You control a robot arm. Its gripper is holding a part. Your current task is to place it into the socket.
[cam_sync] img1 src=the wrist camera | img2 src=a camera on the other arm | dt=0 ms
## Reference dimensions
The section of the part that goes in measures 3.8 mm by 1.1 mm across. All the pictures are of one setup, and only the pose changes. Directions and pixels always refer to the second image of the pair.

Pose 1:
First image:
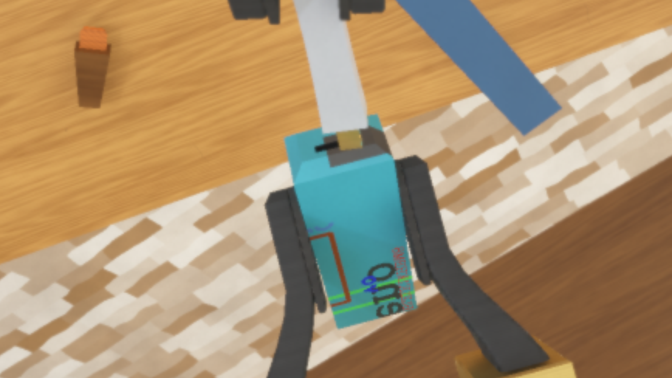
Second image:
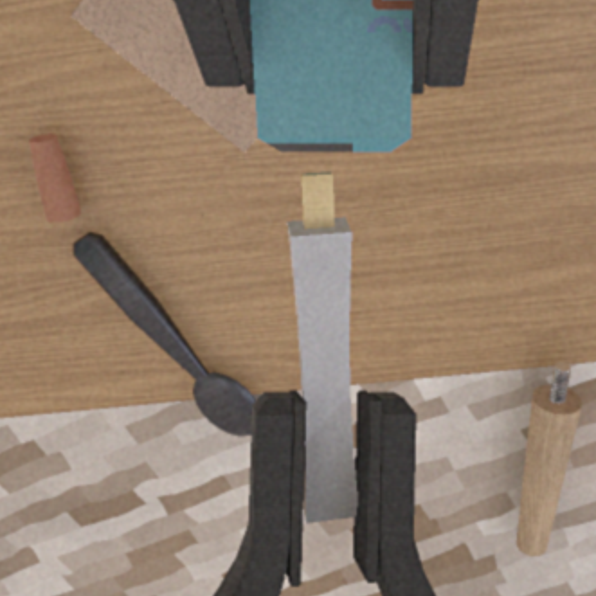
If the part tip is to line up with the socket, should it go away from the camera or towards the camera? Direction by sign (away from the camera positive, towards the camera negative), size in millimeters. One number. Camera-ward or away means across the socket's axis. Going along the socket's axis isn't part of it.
3.6
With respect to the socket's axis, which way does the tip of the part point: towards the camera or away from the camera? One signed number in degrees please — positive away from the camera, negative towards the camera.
1
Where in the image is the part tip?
(316, 173)
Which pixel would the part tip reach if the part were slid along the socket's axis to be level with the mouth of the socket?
(316, 156)
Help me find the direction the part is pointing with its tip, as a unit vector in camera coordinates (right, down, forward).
[-0.01, -0.94, -0.35]

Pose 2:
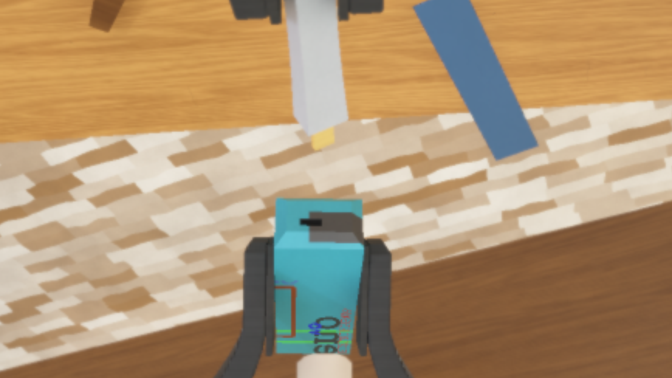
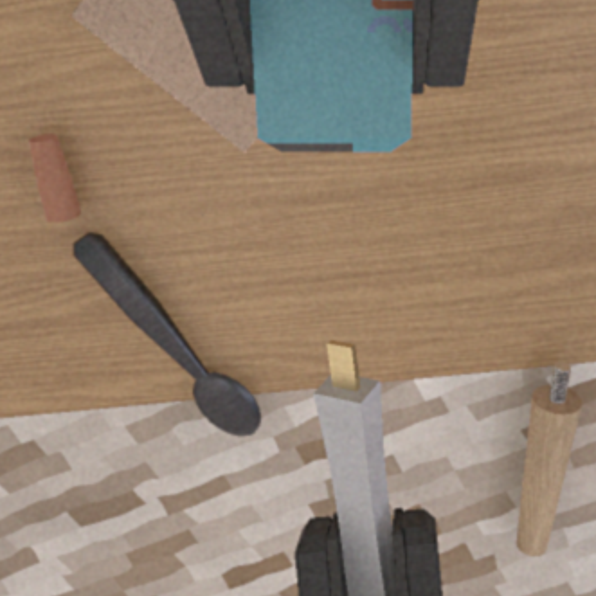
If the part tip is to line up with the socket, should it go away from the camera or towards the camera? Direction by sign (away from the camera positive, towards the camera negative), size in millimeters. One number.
2.1
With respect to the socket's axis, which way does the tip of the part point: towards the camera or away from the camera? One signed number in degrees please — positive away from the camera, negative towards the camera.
-1
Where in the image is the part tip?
(340, 343)
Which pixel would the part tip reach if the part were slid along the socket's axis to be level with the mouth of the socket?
(336, 152)
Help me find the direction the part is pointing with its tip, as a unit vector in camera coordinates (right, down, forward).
[-0.10, -0.91, -0.39]

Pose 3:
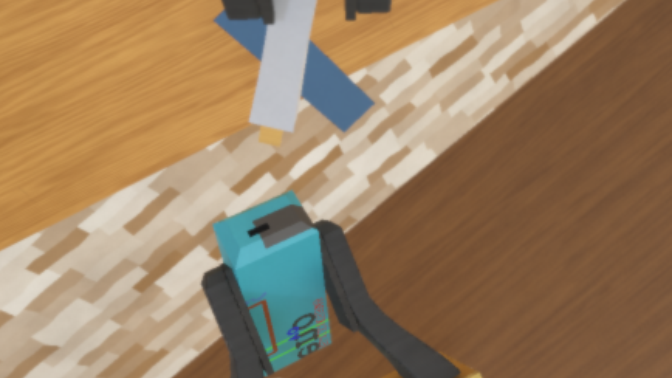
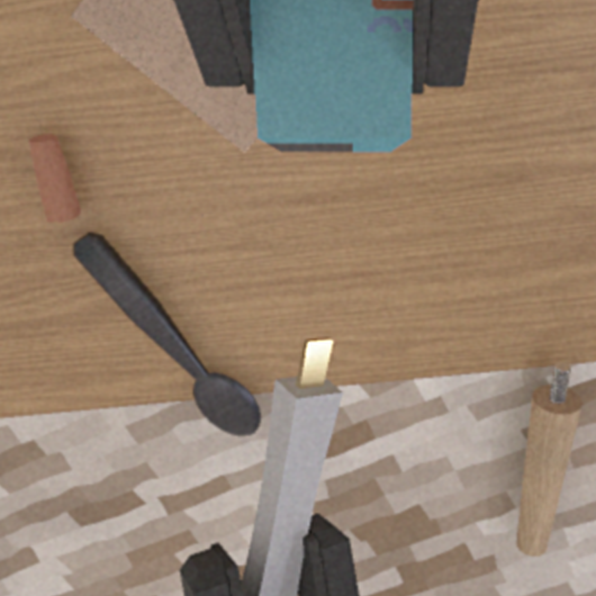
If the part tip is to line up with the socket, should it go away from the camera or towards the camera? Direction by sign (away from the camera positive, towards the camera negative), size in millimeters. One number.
2.1
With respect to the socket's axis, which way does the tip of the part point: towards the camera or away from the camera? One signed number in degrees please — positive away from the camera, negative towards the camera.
6
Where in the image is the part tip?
(318, 339)
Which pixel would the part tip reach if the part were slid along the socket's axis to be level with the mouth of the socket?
(312, 152)
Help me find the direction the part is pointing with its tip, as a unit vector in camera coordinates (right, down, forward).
[0.20, -0.95, -0.26]

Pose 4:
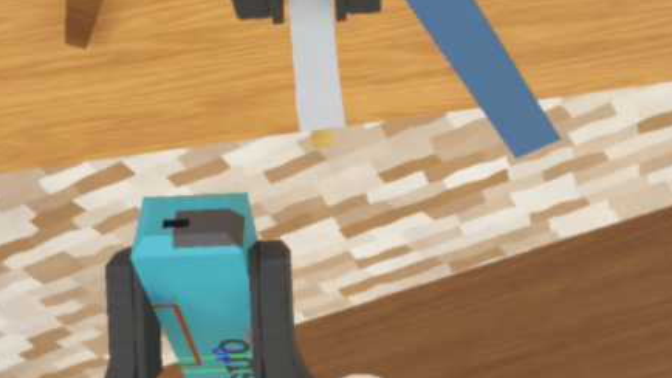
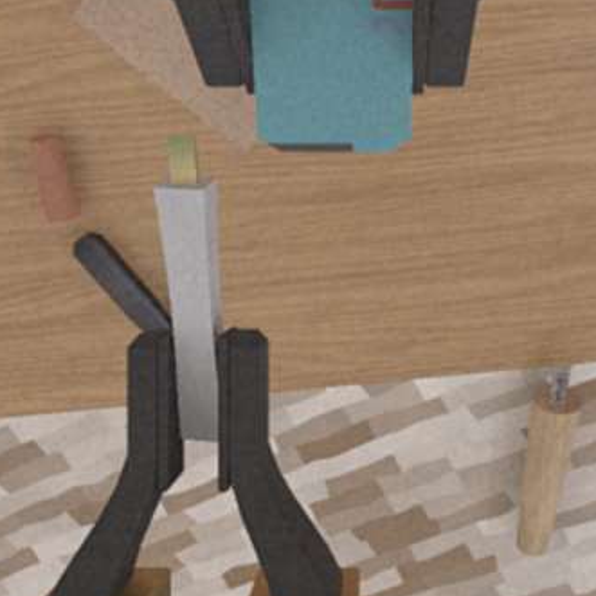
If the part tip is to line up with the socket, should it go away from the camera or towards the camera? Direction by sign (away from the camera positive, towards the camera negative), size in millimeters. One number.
-17.1
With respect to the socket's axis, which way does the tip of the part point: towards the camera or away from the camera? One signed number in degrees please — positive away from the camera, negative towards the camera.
0
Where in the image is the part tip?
(181, 136)
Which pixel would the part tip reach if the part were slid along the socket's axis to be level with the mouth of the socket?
(180, 120)
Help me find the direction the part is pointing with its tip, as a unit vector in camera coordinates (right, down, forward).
[0.00, -0.93, -0.37]
